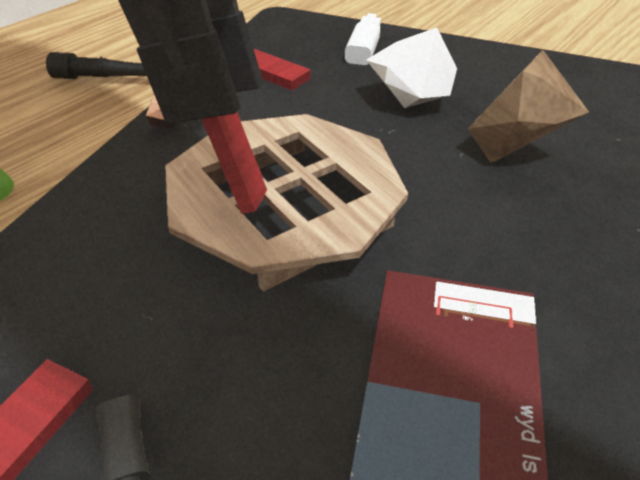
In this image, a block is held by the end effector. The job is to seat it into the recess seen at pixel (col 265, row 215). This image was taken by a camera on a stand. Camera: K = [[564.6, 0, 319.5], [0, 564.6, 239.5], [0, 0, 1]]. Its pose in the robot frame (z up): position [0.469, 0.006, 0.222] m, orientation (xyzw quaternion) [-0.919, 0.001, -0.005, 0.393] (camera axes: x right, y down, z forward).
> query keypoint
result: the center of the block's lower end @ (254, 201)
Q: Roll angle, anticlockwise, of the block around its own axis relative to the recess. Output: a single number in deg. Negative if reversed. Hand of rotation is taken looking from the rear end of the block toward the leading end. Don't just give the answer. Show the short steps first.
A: Across its leading end, its midline runs from (247, 203) to (261, 200)
Matched to the recess, that would run from (248, 205) to (261, 198)
So it's rolled about 44° clockwise
Answer: -44

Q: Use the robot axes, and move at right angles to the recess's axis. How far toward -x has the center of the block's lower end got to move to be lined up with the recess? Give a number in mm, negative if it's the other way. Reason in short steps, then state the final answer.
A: Move to the right ≈ 3.5 mm, along [0.99, 0.13, 0.00]
Move away from the viewer ≈ -5.5 mm, along [-0.13, 0.99, 0.00]
x: 3.5 × 0.99 + -5.5 × -0.13 = 4.2 mm
Answer: -4.2

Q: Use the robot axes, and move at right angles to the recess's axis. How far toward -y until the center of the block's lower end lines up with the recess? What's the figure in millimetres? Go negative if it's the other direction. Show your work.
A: Move to the right ≈ 3.5 mm, along [0.99, 0.13, 0.00]
Move away from the viewer ≈ -5.5 mm, along [-0.13, 0.99, 0.00]
y: 3.5 × 0.13 + -5.5 × 0.99 = -5.0 mm
Answer: 5.0

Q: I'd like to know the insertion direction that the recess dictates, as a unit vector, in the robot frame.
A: [0.00, 0.00, -1.00]

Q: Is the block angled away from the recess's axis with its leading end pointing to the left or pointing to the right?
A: right

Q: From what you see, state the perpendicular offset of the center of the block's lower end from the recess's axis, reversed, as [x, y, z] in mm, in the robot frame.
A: [4.1, -5.0, 0.0]

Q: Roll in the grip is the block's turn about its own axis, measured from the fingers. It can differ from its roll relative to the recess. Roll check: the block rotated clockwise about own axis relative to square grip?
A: no

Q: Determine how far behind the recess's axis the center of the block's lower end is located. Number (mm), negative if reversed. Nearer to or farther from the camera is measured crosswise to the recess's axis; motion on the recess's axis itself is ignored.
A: 5.5

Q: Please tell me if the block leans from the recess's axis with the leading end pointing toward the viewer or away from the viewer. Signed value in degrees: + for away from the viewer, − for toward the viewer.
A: -17

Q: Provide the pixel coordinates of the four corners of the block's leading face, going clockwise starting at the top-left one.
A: (254, 193), (267, 190), (255, 211), (241, 214)

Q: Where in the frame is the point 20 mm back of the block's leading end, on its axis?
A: (235, 154)

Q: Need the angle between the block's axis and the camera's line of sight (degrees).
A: 68°

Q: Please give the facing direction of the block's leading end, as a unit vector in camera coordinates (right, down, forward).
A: [0.30, 0.83, 0.47]

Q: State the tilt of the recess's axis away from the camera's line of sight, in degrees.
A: 49°

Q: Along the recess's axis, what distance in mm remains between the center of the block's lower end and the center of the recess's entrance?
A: 2.6 mm

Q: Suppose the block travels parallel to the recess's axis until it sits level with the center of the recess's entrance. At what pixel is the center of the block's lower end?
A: (255, 207)

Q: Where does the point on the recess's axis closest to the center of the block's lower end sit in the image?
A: (264, 210)

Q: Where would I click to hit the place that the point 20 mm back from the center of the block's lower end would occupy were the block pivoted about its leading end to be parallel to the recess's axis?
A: (250, 158)
